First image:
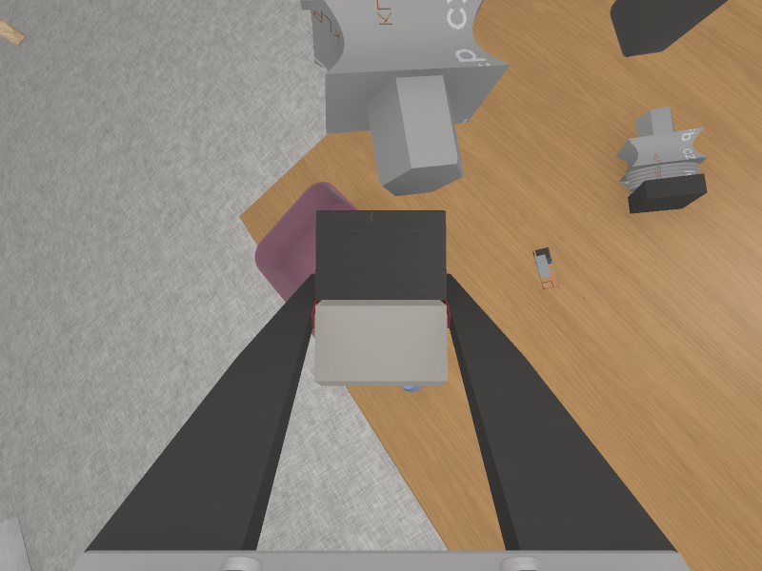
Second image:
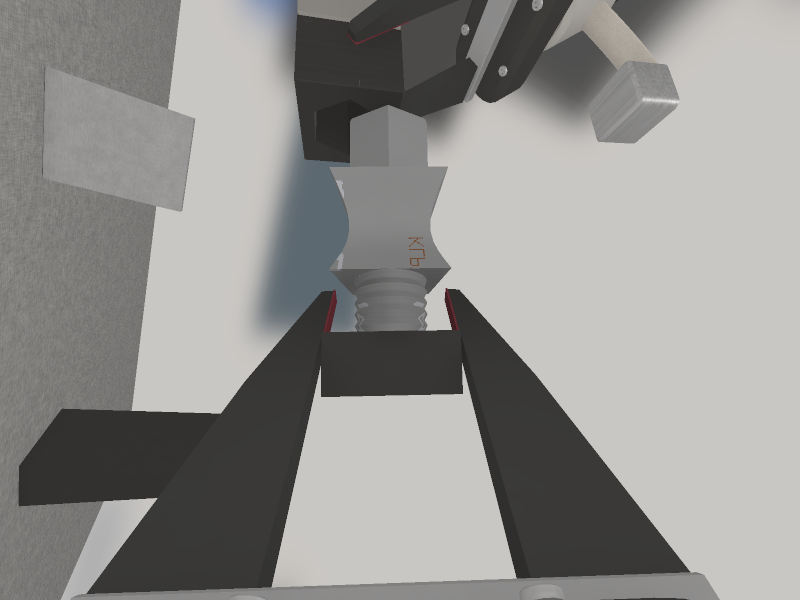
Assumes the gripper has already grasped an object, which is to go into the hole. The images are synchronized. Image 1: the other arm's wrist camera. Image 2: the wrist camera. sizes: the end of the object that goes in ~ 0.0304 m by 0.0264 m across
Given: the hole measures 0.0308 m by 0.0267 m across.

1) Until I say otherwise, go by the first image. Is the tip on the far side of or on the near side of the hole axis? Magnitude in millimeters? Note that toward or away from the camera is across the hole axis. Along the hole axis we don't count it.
Near side, 13.0 mm
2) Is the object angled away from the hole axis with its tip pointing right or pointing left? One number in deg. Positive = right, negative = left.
9.5
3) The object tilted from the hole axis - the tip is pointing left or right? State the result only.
Right
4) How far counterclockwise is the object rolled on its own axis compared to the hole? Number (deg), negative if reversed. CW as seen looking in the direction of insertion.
9.0
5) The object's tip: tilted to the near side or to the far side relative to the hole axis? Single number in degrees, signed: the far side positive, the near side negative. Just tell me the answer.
0.9
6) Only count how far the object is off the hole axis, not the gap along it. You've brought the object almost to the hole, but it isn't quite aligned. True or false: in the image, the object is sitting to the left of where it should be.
False
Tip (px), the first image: (423, 181)
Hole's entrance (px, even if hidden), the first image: (380, 224)
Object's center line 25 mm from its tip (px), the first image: (410, 111)
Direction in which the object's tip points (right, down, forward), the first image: [0.17, 0.99, -0.05]
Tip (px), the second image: (388, 130)
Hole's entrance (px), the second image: (348, 130)
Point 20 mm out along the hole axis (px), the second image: (348, 172)
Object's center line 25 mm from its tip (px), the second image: (389, 197)
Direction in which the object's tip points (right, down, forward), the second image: [-0.02, -0.99, 0.10]
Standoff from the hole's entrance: 11.4 mm
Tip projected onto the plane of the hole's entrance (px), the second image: (387, 105)
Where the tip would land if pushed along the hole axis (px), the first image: (423, 214)
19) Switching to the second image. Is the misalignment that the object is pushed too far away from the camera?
No
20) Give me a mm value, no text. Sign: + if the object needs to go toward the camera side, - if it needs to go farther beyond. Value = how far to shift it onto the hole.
-13.0
